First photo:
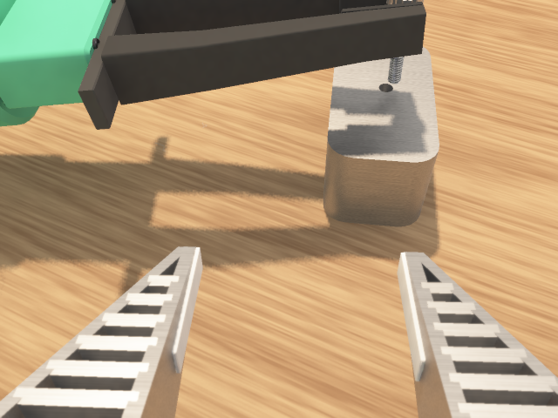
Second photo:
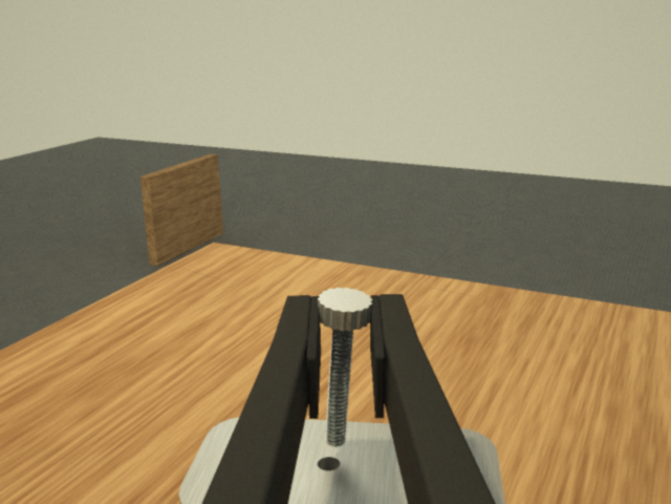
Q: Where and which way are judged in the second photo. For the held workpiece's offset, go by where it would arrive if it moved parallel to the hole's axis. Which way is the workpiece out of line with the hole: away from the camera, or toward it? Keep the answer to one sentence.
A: It is out of line away from the camera.

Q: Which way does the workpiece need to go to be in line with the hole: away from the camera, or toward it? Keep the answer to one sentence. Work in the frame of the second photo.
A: It needs to go toward the camera.

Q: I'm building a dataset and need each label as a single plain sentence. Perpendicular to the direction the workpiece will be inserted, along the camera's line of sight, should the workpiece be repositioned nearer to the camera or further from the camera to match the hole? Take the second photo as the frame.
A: It should be repositioned nearer to the camera.

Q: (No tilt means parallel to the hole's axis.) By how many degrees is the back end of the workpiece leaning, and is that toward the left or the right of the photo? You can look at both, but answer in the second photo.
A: 4°, toward the right.

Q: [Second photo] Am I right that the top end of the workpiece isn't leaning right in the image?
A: No

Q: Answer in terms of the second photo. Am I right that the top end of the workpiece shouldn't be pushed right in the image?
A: Yes

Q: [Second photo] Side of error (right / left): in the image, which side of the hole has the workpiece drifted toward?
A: Right

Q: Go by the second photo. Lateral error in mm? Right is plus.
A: 2.0 mm

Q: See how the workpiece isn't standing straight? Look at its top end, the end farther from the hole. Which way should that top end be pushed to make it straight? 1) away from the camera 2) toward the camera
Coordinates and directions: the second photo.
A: 1

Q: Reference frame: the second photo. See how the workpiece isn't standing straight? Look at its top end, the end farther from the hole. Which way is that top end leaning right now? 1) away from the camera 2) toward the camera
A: 2
